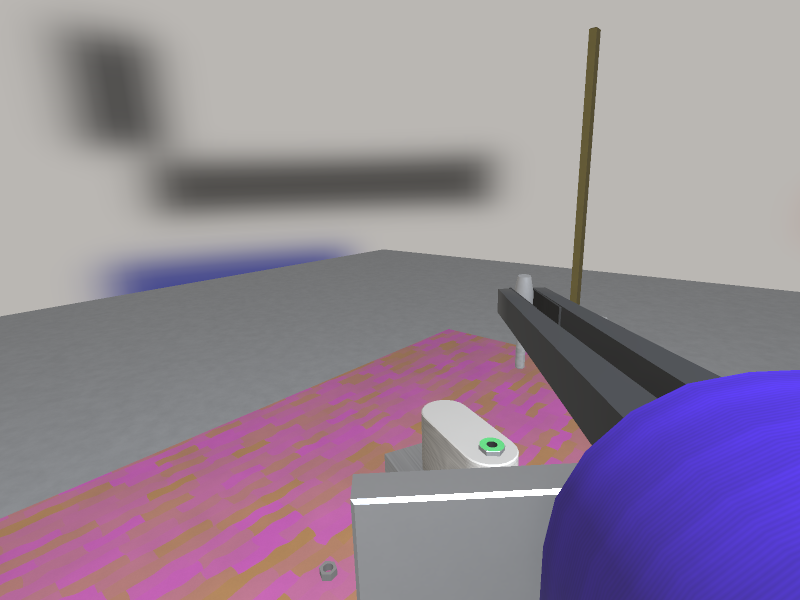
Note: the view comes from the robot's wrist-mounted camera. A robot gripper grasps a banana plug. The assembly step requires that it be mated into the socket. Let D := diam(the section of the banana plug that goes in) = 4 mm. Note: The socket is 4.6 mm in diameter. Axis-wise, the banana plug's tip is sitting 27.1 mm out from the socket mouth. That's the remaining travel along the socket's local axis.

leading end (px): (519, 367)
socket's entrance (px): (491, 444)
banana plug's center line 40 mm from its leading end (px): (524, 278)
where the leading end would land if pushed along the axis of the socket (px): (517, 424)

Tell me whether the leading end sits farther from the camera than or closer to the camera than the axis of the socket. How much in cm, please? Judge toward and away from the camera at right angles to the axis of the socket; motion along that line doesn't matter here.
farther, 1.8 cm

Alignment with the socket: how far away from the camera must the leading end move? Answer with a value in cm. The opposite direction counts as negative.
-1.8

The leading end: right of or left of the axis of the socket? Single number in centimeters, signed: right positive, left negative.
+1.0

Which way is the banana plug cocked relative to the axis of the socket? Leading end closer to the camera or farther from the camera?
farther

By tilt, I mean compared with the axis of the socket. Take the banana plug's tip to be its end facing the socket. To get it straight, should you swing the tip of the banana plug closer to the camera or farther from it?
closer
